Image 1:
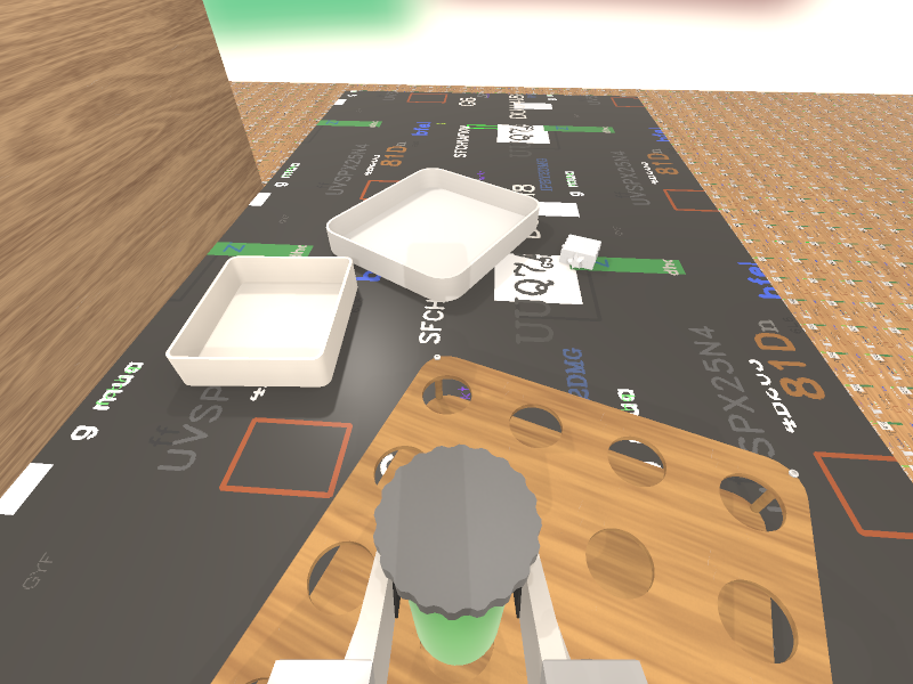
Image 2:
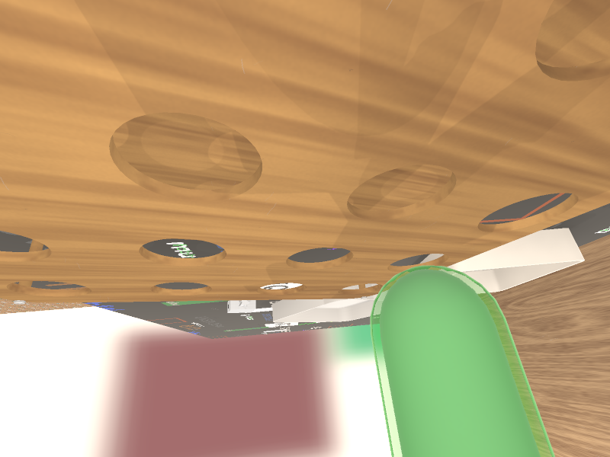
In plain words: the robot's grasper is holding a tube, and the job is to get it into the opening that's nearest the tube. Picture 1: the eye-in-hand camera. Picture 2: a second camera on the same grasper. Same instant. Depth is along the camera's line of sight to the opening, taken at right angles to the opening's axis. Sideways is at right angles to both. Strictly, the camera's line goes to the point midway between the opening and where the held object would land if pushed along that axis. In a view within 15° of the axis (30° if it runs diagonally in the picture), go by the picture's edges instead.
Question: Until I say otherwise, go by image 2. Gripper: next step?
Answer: It's lined up and straight, so slide it straight in.
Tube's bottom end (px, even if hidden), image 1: (457, 623)
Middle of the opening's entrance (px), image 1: (457, 636)
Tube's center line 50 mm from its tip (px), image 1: (457, 579)
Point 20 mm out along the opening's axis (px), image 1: (457, 623)
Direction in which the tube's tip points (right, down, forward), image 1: [0.00, 0.71, 0.71]
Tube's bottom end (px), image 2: (418, 268)
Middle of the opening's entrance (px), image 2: (399, 196)
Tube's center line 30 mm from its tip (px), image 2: (454, 407)
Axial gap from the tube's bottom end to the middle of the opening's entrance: 21.1 mm
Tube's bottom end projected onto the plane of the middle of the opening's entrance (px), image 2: (399, 196)
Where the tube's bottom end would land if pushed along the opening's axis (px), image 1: (457, 637)
